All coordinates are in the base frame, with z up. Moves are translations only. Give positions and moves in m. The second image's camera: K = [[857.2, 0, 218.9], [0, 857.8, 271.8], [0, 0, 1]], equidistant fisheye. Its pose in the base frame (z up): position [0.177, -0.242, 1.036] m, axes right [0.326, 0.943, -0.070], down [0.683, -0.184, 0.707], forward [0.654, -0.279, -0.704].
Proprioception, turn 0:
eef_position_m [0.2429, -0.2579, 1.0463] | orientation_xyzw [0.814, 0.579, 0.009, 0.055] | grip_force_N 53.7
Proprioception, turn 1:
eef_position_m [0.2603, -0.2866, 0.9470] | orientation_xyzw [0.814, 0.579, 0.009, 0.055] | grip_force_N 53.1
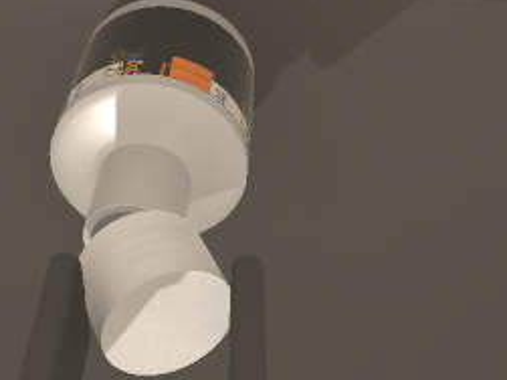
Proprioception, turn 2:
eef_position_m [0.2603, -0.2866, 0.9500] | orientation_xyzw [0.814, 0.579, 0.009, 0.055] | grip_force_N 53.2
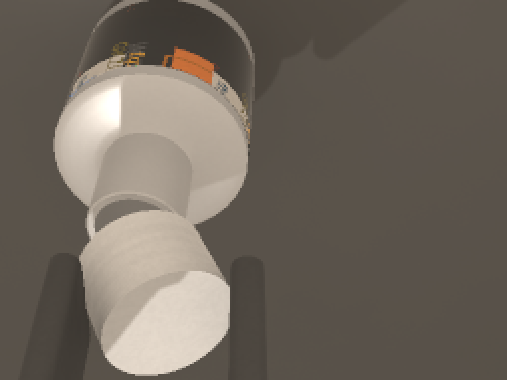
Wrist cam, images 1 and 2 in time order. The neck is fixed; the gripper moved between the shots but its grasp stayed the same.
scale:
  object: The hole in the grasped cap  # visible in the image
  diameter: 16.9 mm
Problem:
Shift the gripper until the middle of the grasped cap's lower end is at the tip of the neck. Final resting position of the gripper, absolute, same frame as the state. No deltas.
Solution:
[0.2609, -0.2890, 0.9411]
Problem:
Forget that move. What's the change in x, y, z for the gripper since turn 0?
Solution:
[0.0174, -0.0287, -0.0963]
